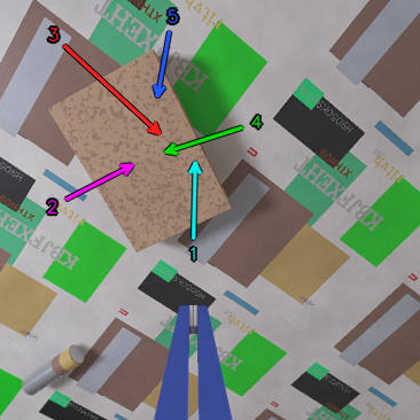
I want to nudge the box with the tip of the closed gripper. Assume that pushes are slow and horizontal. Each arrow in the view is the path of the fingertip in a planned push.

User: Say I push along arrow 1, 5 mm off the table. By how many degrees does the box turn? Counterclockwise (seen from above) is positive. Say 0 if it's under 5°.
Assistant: 23
